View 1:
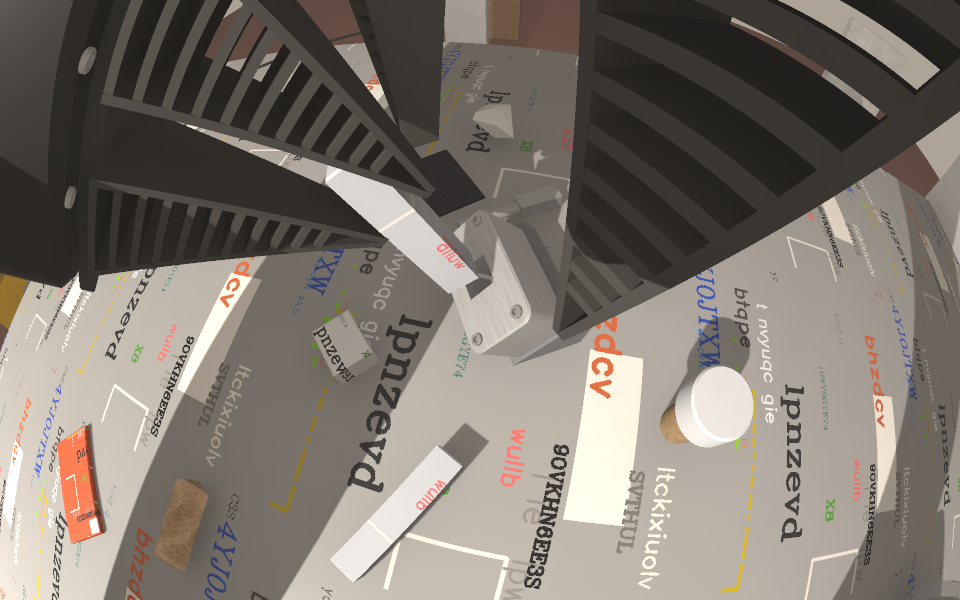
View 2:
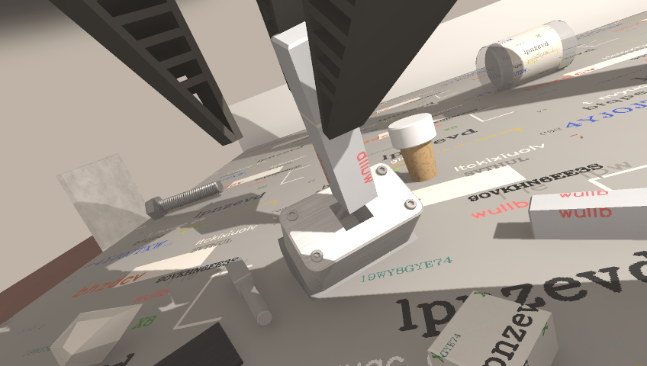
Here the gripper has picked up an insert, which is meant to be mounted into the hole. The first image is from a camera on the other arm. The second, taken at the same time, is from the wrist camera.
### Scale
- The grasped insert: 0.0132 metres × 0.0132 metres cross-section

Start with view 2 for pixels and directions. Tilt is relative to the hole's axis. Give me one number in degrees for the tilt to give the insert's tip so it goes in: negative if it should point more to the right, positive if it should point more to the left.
+18.0°

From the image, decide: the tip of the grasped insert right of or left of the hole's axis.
Right

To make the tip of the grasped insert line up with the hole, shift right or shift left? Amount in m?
0.001 m left

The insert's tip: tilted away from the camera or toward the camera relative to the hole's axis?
Toward

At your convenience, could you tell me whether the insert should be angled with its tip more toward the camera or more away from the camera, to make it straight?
Away
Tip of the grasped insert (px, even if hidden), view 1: (461, 274)
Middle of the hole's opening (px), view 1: (477, 277)
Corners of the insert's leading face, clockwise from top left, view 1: (446, 270), (470, 256), (477, 278), (451, 292)
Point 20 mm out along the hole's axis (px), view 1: (441, 265)
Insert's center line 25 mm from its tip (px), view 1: (425, 238)
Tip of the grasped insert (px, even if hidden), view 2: (355, 197)
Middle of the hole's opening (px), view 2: (351, 211)
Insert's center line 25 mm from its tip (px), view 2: (339, 150)
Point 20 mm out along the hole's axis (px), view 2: (354, 184)
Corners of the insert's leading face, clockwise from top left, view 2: (336, 197), (359, 182), (375, 197), (350, 213)
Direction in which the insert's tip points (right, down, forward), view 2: [0.29, 0.69, 0.67]
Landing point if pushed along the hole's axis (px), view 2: (353, 209)
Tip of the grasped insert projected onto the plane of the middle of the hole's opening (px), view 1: (478, 279)
